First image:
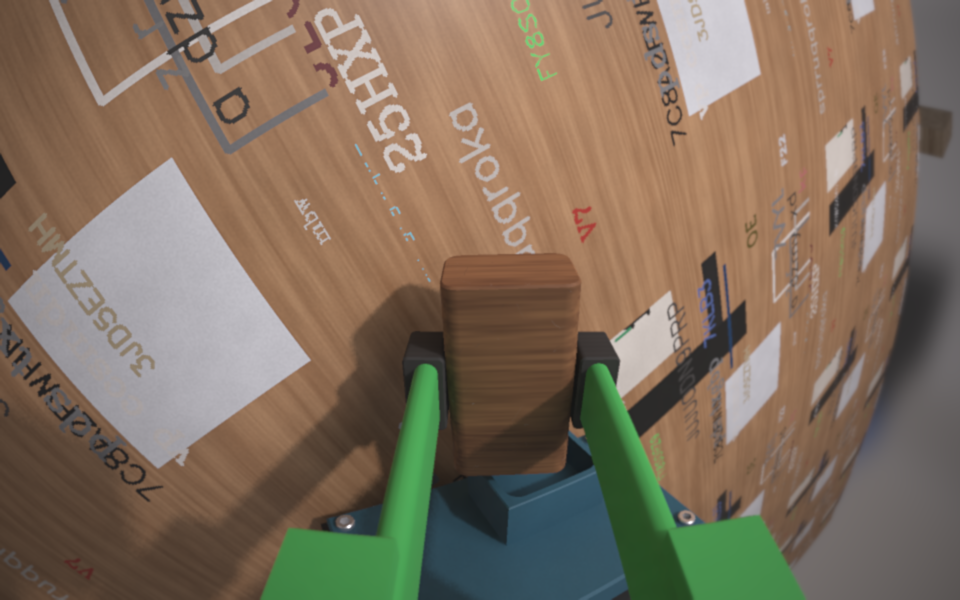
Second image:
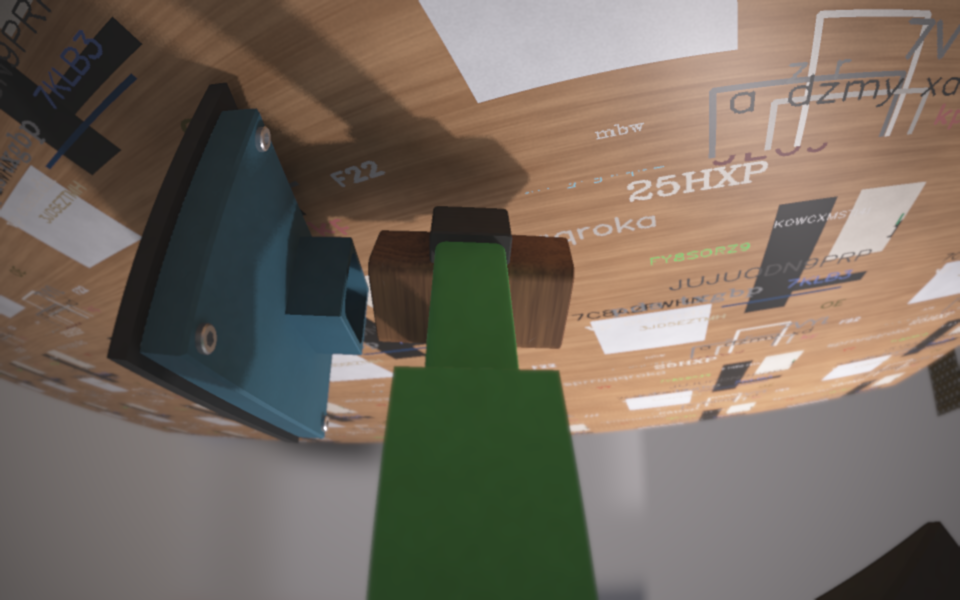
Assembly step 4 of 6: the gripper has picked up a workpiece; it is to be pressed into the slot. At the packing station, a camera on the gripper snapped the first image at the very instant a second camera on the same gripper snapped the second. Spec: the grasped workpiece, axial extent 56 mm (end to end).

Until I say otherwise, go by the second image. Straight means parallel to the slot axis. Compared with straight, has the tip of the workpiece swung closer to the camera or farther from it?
farther

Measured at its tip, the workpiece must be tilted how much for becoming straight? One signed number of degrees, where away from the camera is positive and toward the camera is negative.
-3.6°

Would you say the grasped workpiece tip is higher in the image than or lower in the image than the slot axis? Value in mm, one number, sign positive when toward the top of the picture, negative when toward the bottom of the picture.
4.8

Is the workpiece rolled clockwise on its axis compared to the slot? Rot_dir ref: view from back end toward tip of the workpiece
Yes

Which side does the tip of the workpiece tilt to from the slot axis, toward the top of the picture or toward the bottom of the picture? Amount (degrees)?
Up, 0.5 degrees

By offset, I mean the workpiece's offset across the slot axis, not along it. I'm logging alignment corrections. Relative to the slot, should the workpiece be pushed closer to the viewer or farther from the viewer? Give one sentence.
It should be pushed farther from the viewer.

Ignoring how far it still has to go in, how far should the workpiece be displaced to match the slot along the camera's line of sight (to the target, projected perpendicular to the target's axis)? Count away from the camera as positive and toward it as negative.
+9.9 mm
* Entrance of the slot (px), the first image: (538, 461)
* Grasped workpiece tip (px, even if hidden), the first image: (508, 450)
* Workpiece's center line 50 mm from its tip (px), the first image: (509, 293)
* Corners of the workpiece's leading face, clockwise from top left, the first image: (458, 429), (555, 426), (564, 472), (455, 475)
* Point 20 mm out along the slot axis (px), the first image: (543, 410)
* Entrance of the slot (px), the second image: (357, 300)
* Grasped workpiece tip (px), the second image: (379, 286)
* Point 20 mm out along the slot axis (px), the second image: (417, 302)
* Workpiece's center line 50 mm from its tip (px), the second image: (543, 293)
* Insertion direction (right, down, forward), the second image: [-1.00, -0.03, -0.06]
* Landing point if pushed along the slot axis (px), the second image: (351, 285)
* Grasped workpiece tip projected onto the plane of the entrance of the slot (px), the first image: (507, 472)

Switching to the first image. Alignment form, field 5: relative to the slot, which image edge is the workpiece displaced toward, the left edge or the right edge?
Left edge

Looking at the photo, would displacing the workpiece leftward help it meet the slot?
No
